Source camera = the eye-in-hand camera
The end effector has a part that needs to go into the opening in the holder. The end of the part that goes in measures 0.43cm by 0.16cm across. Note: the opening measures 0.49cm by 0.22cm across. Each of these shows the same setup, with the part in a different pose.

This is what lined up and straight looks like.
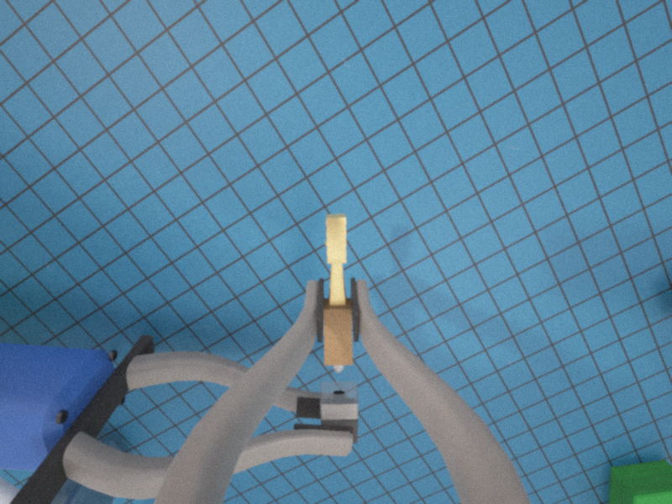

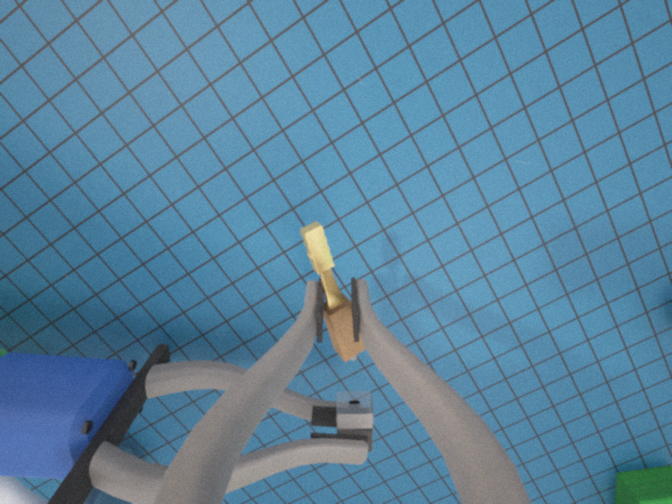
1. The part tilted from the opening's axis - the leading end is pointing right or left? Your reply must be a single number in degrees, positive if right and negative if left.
13
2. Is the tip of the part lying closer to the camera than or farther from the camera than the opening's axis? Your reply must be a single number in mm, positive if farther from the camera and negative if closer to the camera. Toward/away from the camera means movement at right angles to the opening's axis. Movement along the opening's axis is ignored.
5.0
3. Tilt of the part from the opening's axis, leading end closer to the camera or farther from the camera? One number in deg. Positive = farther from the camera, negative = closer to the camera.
11
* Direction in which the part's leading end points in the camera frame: [0.24, 0.80, 0.54]

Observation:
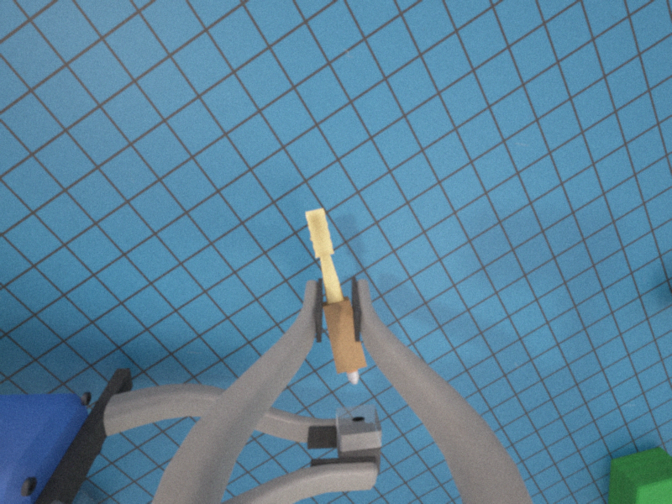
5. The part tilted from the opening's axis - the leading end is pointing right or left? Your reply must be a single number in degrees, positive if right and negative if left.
13
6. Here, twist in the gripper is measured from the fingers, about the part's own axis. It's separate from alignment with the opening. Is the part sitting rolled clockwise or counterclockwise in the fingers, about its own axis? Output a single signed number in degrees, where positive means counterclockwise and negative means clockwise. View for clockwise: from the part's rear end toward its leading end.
4
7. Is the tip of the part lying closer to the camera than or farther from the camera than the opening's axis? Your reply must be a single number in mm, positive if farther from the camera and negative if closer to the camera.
5.2
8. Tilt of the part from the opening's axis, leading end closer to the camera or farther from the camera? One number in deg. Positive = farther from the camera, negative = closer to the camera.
-17
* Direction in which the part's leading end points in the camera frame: [0.23, 0.97, 0.09]

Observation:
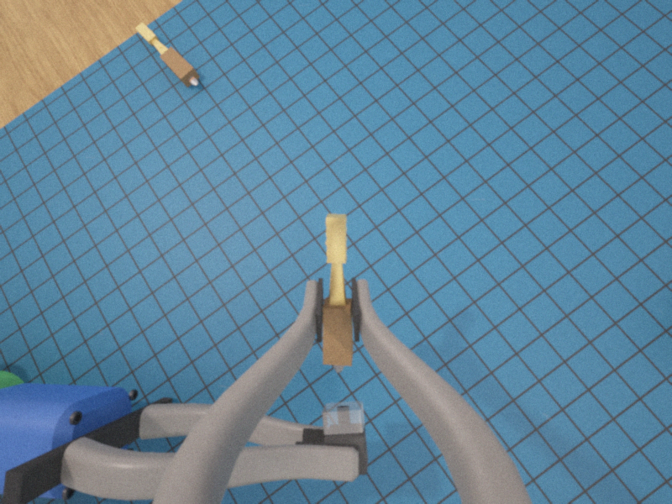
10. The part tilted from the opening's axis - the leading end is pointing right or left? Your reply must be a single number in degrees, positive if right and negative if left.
-3
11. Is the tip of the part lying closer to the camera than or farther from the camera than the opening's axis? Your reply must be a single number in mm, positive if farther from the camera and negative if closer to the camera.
-1.1
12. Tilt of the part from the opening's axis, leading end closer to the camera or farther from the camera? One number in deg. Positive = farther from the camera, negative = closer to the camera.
31
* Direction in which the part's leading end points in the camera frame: [0.02, 0.92, 0.40]

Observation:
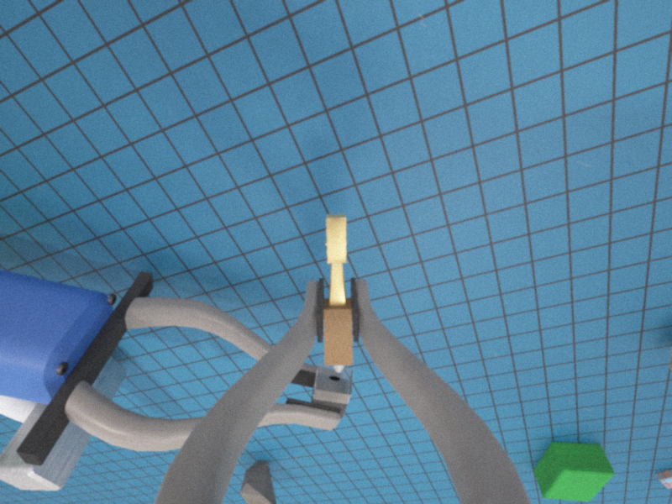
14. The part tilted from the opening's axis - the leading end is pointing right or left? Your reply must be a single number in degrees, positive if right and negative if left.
14
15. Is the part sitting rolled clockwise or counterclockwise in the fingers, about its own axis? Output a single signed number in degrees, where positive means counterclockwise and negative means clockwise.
0
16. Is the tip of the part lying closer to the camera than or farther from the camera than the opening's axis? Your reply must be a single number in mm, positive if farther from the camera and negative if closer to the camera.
-2.9
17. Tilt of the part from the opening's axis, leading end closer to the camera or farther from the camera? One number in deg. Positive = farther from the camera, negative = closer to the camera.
-15
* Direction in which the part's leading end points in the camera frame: [0.02, 0.92, 0.40]

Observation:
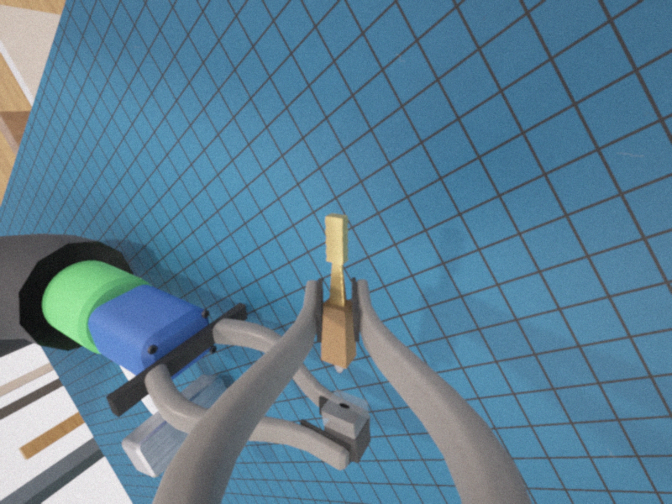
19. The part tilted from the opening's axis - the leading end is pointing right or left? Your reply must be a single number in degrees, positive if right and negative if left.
-5
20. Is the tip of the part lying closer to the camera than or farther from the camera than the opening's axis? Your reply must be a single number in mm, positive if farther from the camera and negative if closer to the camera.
5.0
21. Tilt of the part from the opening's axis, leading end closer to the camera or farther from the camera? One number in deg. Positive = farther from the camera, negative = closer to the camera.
0
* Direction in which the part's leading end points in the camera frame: [0.02, 0.92, 0.40]

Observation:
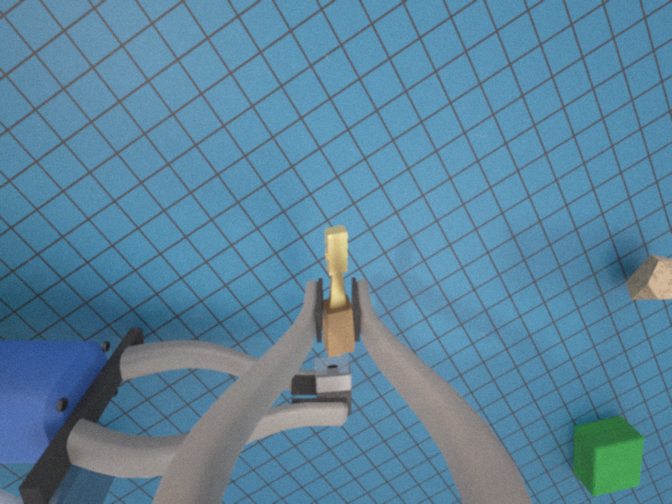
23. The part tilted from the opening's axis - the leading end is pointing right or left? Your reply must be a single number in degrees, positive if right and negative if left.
0
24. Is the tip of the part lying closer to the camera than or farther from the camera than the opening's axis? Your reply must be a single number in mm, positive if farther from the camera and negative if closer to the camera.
-2.7
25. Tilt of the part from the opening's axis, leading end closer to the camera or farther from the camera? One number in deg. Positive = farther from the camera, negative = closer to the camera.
15
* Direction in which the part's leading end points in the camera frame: [0.02, 0.78, 0.63]
